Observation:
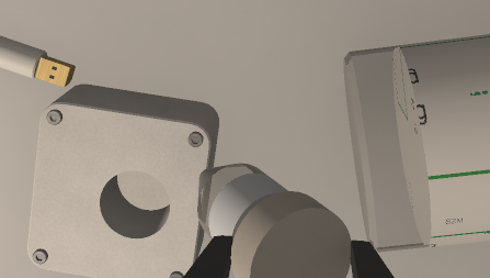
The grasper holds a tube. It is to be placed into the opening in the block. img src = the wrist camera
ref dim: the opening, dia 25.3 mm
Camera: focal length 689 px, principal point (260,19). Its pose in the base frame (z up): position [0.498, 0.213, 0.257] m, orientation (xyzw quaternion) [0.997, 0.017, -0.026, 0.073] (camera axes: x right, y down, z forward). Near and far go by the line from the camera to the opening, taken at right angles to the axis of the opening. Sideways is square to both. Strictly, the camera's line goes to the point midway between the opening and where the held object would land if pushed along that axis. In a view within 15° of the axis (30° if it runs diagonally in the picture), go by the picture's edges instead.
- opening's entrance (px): (134,205)
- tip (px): (207,177)
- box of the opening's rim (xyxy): [99, 170, 170, 238]
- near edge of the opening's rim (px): (149,174)
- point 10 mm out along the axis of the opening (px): (127,217)
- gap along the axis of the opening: 40.9 mm
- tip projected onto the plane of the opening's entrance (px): (223,133)
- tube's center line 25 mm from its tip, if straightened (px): (194,214)
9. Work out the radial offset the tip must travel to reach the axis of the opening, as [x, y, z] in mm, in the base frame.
[-30.9, -27.7, 0.0]
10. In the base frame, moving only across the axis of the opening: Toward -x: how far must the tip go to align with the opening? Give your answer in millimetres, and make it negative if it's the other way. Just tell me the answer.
30.9
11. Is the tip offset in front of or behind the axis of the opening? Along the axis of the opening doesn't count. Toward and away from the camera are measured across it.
in front
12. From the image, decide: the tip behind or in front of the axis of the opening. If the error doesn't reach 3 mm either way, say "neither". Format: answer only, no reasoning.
in front
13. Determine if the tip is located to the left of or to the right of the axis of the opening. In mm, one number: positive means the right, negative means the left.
17.2
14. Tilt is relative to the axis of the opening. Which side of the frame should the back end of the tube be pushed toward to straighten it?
Left
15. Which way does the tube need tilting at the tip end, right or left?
Right
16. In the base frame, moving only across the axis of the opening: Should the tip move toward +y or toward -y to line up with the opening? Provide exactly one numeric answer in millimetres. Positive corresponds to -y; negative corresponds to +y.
27.7
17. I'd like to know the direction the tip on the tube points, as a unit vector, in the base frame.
[-0.49, 0.00, -0.87]
